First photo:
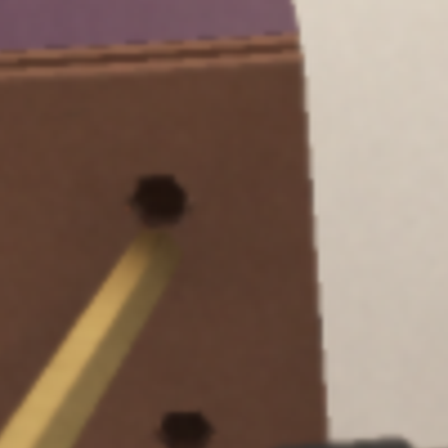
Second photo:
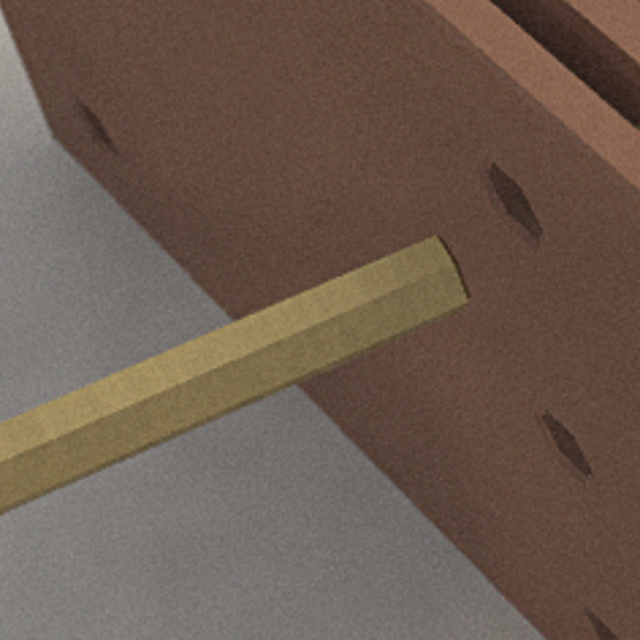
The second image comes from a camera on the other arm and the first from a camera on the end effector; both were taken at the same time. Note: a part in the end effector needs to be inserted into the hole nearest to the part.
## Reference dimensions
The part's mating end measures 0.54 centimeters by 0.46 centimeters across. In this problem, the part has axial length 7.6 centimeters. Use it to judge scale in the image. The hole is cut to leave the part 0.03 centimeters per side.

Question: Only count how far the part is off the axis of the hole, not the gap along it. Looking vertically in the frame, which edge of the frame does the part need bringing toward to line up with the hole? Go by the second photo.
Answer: The top edge
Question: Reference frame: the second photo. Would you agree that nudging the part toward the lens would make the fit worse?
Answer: No
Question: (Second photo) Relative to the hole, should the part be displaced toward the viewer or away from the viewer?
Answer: Toward the viewer
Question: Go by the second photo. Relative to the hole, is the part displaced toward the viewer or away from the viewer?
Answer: Away from the viewer
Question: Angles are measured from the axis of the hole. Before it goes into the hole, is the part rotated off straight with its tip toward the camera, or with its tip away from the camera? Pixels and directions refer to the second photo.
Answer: It's rotated with its tip toward the camera.
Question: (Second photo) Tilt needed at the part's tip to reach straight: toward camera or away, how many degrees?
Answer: Away, 7°
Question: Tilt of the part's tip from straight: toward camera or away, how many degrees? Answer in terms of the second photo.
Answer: Toward, 7°
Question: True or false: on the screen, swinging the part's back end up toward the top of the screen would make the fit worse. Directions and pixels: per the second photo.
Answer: True
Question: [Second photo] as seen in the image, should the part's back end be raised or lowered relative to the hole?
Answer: it should be lowered.
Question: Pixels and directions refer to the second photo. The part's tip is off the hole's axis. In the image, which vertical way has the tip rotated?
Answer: Down
